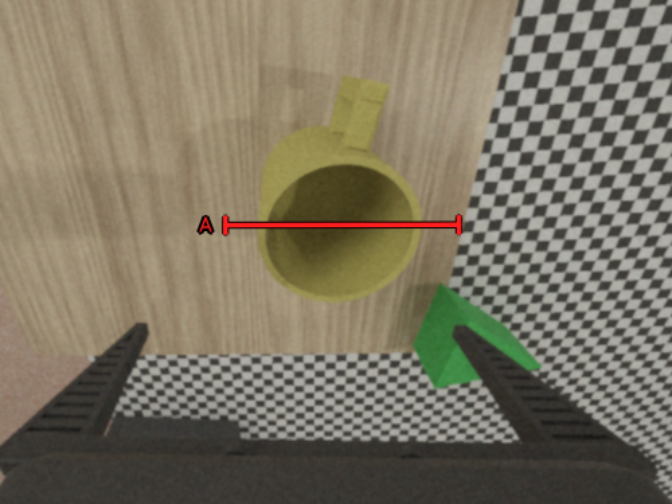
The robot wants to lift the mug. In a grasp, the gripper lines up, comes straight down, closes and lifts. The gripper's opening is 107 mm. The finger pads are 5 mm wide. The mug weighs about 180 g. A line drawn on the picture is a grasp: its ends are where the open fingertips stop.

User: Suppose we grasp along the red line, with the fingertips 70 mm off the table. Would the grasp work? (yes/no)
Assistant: yes
